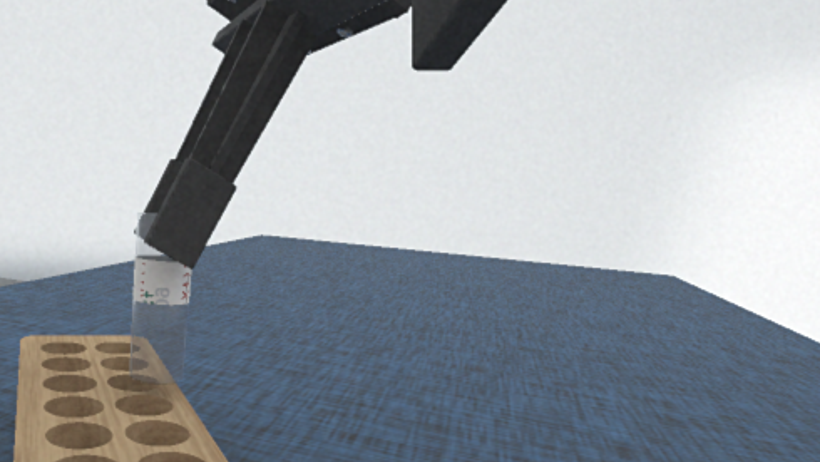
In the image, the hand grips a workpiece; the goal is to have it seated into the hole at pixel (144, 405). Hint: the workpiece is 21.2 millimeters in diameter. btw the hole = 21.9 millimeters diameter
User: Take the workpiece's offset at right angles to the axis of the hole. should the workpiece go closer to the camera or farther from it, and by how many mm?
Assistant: closer to the camera, 16.6 mm
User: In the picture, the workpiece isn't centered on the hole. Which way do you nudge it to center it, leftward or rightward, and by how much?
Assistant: Leftward, 4.0 mm
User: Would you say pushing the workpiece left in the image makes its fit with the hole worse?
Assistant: No
